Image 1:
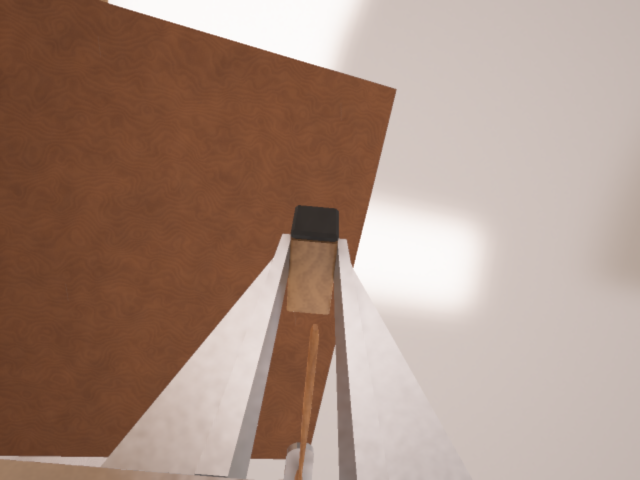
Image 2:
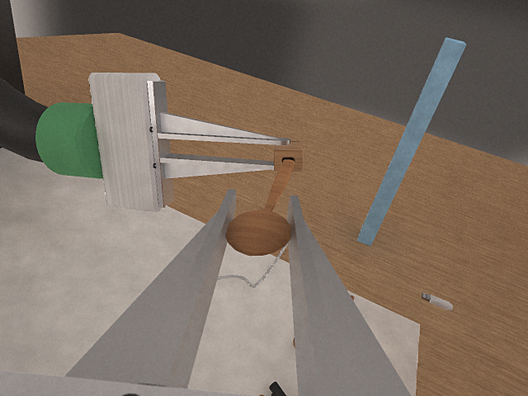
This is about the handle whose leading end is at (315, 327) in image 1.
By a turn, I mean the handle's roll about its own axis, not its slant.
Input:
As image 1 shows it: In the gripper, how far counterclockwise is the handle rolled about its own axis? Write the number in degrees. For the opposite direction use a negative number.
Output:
0
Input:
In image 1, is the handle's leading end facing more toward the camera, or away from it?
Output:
toward
